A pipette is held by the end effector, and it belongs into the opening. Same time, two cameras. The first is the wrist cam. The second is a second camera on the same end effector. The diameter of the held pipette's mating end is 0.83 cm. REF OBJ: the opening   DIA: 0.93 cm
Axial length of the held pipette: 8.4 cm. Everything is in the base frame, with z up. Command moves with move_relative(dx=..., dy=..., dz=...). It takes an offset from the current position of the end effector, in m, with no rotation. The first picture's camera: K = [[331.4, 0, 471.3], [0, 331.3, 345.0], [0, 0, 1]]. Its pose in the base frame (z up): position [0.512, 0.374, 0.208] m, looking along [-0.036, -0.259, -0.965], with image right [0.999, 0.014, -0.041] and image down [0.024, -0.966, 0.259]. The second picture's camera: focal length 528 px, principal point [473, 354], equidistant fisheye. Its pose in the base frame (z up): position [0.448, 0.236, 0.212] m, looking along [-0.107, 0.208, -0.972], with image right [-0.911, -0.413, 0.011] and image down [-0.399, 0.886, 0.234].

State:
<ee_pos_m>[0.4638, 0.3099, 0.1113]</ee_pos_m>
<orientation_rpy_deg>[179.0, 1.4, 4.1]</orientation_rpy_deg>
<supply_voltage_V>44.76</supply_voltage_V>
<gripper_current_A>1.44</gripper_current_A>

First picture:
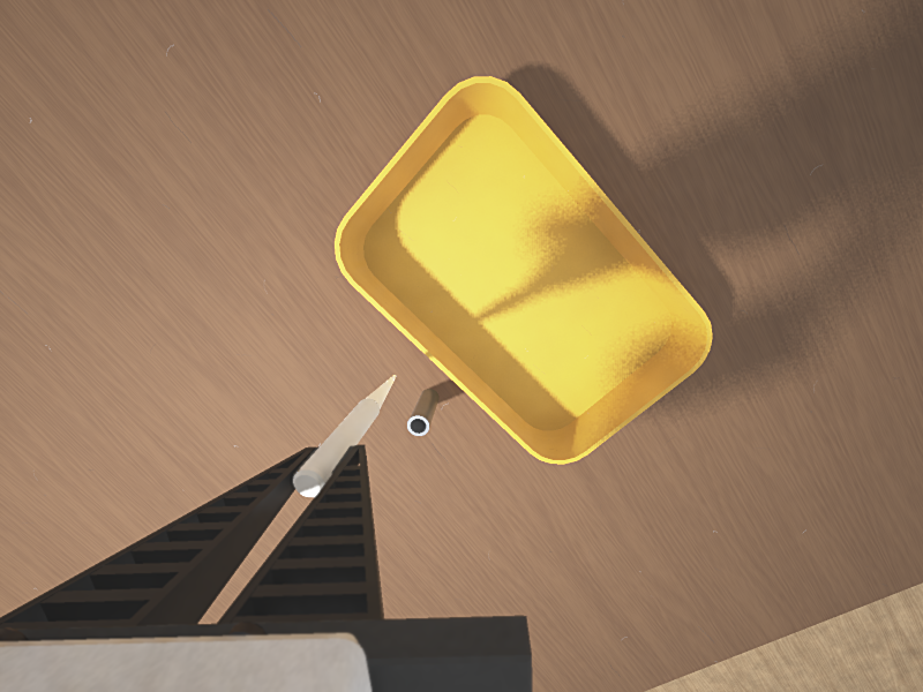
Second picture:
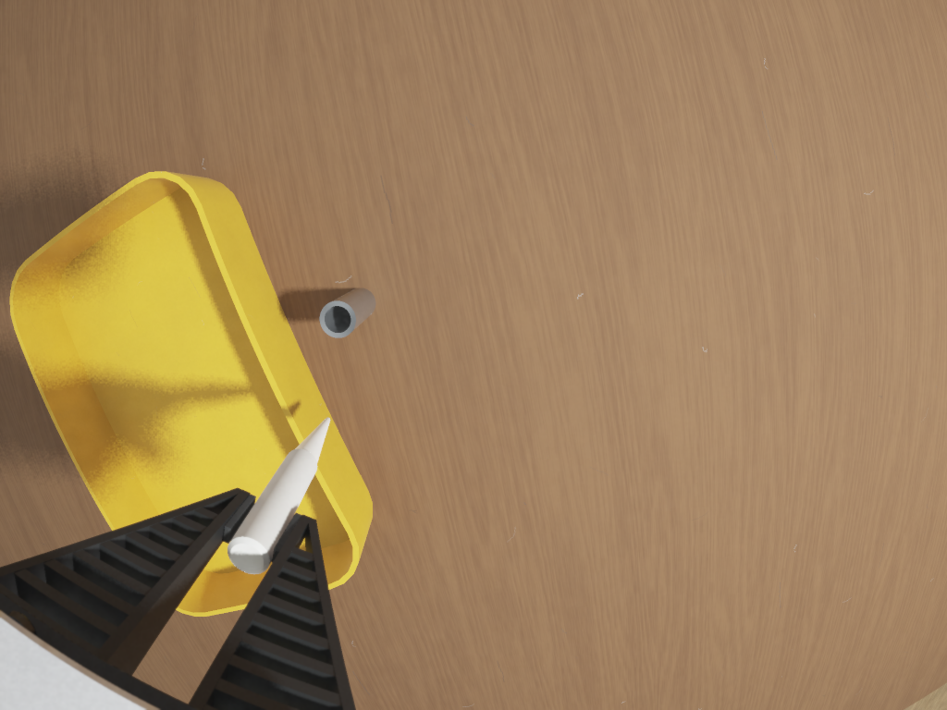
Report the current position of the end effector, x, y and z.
[0.4638, 0.3099, 0.1113]
